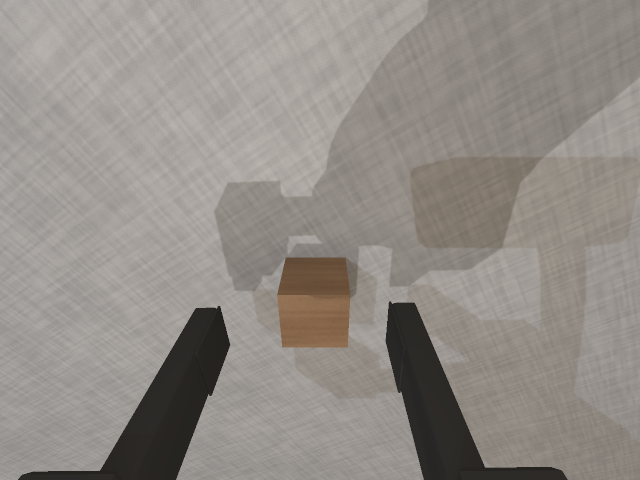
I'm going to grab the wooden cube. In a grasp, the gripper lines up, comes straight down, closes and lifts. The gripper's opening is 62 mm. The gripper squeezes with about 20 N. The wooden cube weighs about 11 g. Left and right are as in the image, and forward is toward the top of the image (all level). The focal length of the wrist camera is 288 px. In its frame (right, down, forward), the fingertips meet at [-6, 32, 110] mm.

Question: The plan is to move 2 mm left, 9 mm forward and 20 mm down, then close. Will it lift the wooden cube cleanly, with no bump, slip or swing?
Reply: Yes.
